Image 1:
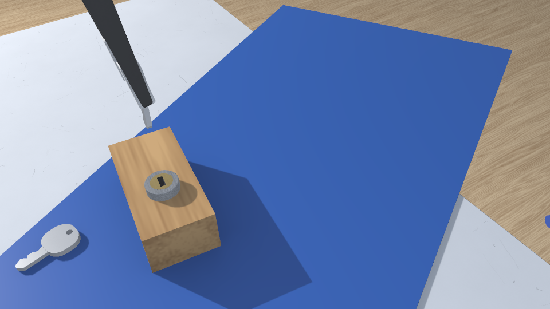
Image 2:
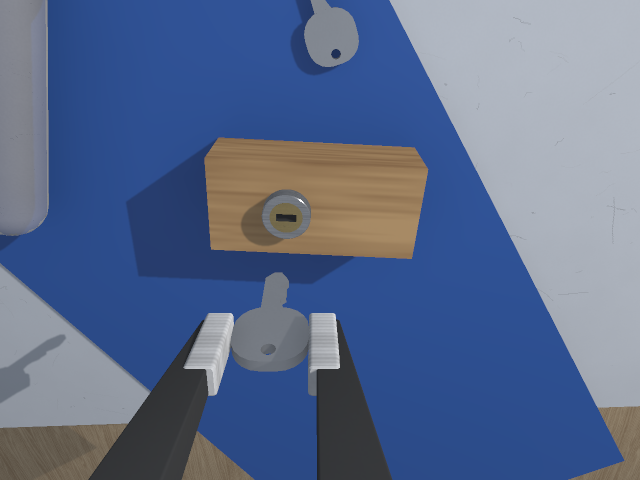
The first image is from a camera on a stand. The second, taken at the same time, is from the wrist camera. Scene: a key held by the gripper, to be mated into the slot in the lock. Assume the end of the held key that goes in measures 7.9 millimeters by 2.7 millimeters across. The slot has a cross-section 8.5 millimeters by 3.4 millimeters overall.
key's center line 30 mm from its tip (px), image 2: x=270, y=339
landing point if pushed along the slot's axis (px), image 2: x=286, y=220
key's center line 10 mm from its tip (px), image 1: x=145, y=112
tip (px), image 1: x=148, y=127
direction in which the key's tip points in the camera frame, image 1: [0.01, 0.76, 0.65]
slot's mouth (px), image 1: x=161, y=181
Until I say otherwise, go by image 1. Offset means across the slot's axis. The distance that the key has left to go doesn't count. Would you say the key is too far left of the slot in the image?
No
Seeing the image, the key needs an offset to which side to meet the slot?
The left
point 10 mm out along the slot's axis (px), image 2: x=284, y=229
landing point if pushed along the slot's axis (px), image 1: x=163, y=180
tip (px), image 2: x=278, y=275
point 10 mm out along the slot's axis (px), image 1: x=158, y=169
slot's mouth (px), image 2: x=286, y=217
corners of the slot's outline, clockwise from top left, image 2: x=275, y=213, x=296, y=214, x=296, y=222, x=275, y=221
